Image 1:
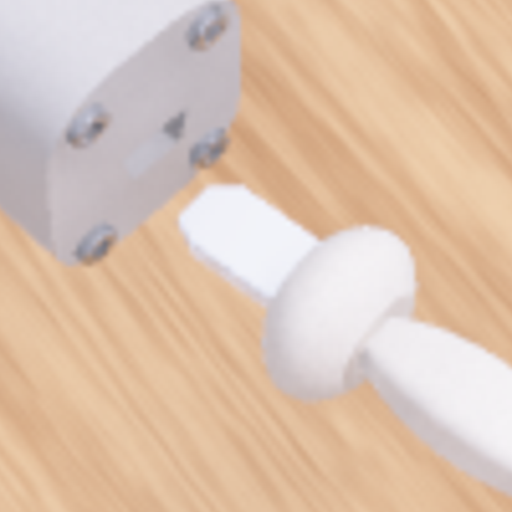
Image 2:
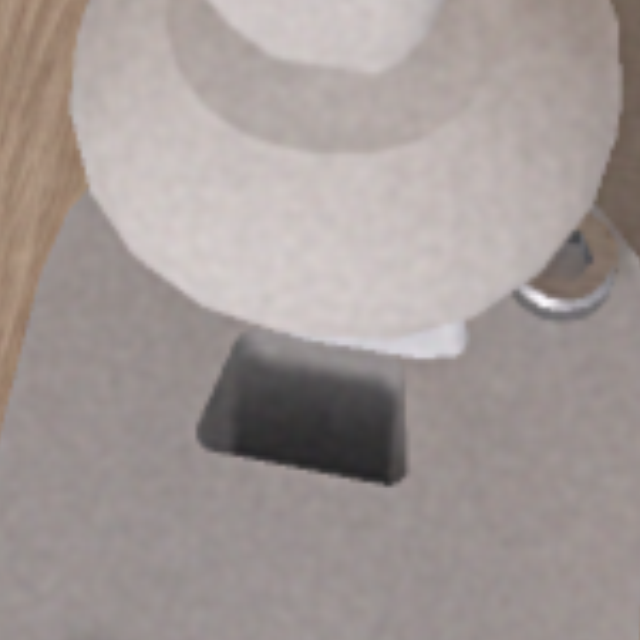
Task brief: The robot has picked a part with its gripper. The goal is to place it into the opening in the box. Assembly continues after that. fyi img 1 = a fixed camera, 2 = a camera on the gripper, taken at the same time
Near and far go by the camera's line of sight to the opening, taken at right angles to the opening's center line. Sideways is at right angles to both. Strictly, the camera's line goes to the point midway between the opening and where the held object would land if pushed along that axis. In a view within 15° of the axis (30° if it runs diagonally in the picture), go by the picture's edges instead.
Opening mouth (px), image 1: (155, 147)
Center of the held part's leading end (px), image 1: (194, 209)
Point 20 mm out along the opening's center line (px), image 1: (285, 262)
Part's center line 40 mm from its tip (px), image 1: (485, 418)
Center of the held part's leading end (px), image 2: (370, 309)
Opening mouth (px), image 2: (310, 403)
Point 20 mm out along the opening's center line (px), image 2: (332, 196)
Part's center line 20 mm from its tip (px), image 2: (346, 77)
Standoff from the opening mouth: 8.1 mm
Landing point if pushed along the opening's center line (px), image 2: (359, 388)
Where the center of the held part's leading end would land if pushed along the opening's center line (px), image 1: (142, 163)
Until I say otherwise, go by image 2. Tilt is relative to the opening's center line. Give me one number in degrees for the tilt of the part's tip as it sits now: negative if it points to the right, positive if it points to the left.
-5.8°
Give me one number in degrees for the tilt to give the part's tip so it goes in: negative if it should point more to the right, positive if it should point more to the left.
+5.8°
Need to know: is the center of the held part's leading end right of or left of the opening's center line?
Right
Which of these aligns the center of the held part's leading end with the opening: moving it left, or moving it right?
Left
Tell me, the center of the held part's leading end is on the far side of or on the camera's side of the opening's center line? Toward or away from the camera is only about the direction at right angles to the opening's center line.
Far side
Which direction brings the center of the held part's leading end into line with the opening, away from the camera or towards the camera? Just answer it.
Towards
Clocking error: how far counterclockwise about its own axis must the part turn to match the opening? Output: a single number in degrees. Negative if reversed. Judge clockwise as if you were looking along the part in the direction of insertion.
+1.1
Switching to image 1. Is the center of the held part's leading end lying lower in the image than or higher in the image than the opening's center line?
Lower
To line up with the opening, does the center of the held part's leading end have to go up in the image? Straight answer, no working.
Yes
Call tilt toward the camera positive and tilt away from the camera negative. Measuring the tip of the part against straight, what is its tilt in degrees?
+1.6°
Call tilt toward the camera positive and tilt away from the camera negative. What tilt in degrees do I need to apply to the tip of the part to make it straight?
-1.6°
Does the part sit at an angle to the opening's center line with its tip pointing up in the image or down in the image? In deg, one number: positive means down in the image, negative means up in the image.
+5.6
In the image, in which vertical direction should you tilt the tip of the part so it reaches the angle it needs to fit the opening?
Up
